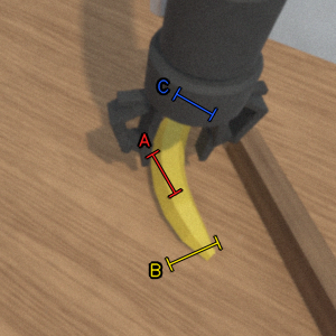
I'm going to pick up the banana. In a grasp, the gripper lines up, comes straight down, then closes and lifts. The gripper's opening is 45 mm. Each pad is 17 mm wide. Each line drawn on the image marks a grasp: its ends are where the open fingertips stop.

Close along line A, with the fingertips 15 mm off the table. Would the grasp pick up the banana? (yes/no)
no
